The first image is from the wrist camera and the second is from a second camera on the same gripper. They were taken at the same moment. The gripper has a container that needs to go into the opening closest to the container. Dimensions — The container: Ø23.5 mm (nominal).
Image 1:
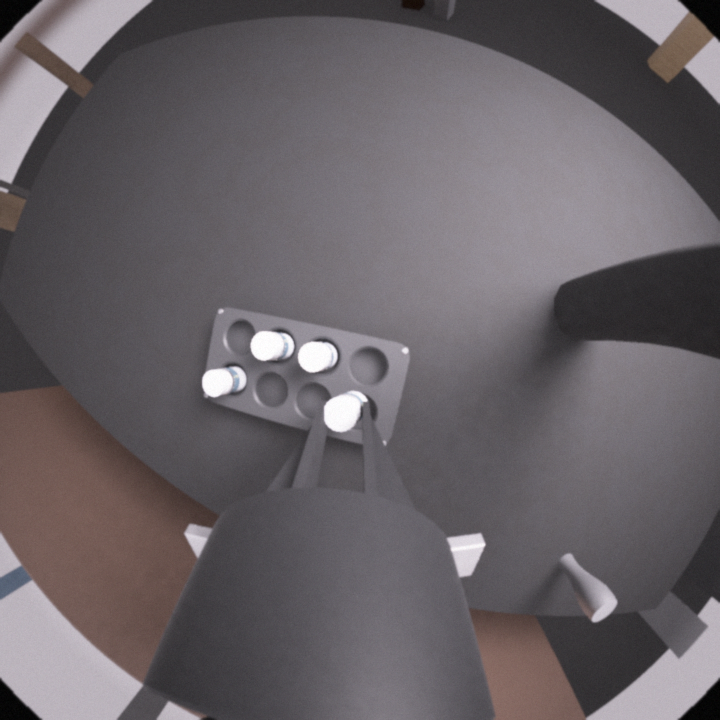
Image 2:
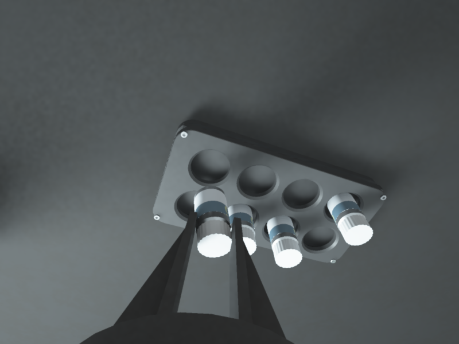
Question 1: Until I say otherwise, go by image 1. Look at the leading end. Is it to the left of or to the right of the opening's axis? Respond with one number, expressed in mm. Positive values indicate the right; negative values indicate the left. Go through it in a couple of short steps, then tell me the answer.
Leading end at (354, 405), opening at (357, 412)
Gap along the axis ≈ 22.7 mm
Pushed straight in, it lands at (356, 401)
Its miss has a component of 1.0 px to the left
Scale that way ≈ 1.14 px/mm
Offset = 1.0 / 1.14 = 0.9 mm
=> -0.9
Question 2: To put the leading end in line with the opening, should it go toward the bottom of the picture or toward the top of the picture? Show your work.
Leading end at (354, 405), opening at (357, 412)
Gap along the axis ≈ 22.7 mm
Pushed straight in, it lands at (356, 401)
Its miss has a component of 11.8 px toward the top of the picture
Scale that way ≈ 1.12 px/mm
Offset = 11.8 / 1.12 = 10.5 mm
=> Down
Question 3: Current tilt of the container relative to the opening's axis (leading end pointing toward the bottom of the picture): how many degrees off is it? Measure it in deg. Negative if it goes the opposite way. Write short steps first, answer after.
Leading end at (354, 405)
30 mm back along its center line: (346, 410)
If it were straight, that would be at (349, 413)
The difference has a component of 2.5 px toward the top of the picture
At about 1.39 px/mm, that's 2.5 / 1.39 = 1.8 mm
Its tail end leans asin(1.8 / 30) = 3° that way, so its leading end points toward the bottom of the picture
=> 3
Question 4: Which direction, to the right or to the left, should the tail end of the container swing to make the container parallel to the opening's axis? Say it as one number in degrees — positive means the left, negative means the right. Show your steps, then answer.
Leading end at (354, 405)
30 mm back along its center line: (346, 410)
If it were straight, that would be at (349, 413)
The difference has a component of 3.9 px to the left
At about 1.42 px/mm, that's 3.9 / 1.42 = 2.7 mm
Its tail end leans asin(2.7 / 30) = 5° that way, so its leading end points to the right
=> -5
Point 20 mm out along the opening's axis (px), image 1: (355, 417)
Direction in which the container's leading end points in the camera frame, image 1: [0.17, 0.03, 0.98]
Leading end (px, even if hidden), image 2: (209, 196)
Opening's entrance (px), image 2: (210, 168)
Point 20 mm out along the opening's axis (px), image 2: (210, 182)
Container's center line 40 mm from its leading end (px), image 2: (214, 236)
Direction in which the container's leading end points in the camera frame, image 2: [-0.12, -0.59, 0.80]
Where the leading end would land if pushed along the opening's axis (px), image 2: (210, 179)
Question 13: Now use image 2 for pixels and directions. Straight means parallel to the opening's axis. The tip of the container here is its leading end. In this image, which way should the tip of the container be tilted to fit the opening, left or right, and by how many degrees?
Right, 5 degrees
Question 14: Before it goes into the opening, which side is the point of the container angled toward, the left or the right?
It's angled toward the left.
